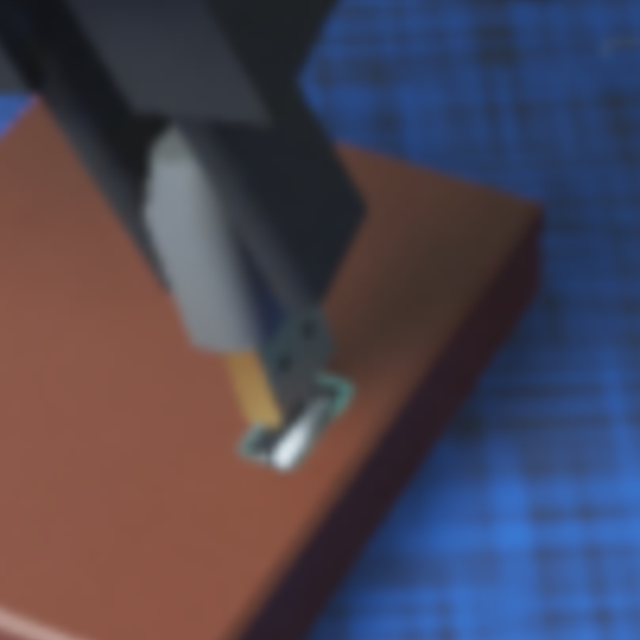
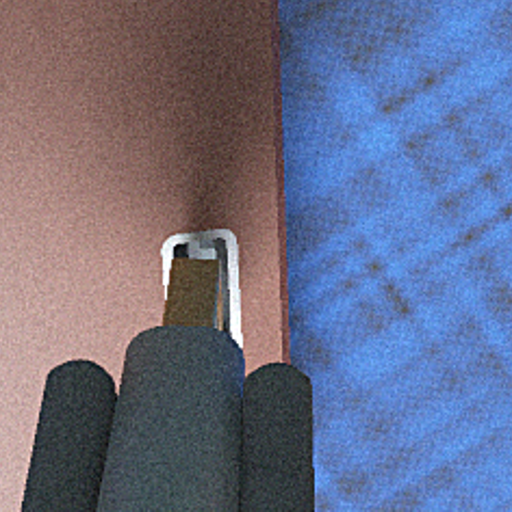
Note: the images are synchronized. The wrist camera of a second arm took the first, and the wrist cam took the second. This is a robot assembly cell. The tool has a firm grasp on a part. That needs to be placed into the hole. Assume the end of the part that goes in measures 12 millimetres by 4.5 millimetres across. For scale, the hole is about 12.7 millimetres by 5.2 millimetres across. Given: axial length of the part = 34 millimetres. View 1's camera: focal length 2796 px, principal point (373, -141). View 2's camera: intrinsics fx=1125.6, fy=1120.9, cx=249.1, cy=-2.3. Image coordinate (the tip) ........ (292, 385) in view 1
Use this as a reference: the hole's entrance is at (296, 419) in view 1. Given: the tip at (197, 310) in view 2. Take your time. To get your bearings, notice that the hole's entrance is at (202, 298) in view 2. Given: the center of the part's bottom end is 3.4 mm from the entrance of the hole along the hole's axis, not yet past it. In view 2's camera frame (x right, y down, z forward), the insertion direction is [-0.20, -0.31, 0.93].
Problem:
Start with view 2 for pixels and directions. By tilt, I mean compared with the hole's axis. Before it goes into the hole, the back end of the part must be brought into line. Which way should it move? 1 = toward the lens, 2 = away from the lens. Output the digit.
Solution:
1
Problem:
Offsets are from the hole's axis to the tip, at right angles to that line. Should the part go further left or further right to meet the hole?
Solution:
right
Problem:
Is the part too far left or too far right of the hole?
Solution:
left
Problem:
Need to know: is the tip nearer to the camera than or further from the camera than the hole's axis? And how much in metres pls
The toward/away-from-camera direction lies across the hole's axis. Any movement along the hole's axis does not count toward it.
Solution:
Nearer, 0.0012 m
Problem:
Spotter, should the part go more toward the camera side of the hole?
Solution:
No
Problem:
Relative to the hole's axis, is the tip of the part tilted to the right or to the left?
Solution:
Right
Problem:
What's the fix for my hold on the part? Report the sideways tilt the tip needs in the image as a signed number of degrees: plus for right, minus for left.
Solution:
-14°
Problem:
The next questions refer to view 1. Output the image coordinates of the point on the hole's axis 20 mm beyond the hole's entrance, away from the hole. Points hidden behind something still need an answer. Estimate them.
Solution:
(292, 267)
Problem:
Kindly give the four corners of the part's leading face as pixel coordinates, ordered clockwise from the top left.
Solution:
(301, 343), (337, 349), (283, 429), (246, 422)
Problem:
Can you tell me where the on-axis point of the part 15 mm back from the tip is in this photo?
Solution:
(253, 273)
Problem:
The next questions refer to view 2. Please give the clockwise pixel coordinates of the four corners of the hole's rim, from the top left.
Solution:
(171, 244), (226, 236), (232, 350), (179, 359)
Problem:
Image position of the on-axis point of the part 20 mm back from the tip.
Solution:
(179, 485)
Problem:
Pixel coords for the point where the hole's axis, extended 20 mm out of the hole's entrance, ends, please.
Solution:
(242, 440)
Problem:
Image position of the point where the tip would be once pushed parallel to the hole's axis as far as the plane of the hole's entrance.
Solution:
(192, 290)
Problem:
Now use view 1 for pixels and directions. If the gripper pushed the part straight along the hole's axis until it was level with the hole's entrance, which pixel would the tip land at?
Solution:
(293, 410)
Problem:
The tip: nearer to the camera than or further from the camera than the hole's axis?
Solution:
Further
